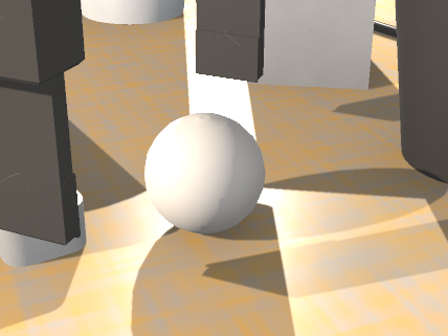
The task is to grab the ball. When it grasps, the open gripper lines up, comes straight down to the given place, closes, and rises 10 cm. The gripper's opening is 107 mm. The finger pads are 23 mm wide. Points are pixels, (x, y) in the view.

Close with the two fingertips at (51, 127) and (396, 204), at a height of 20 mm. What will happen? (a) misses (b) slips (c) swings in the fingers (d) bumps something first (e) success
e
